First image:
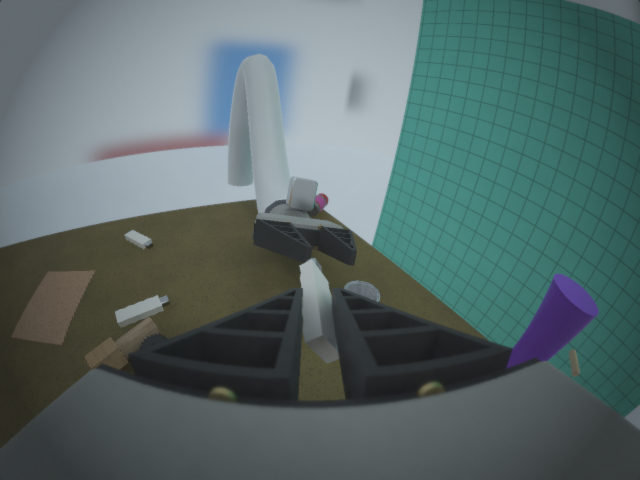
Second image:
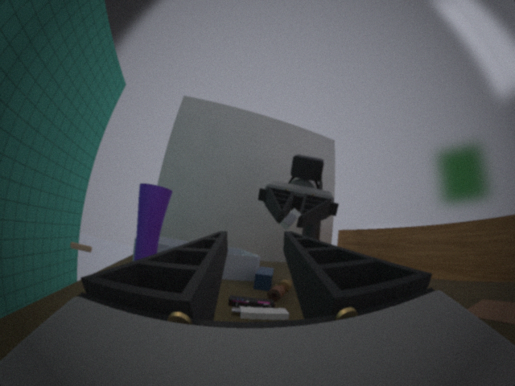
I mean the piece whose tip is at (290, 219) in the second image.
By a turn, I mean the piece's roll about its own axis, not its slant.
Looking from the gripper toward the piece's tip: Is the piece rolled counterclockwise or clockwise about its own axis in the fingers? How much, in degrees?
31° counterclockwise
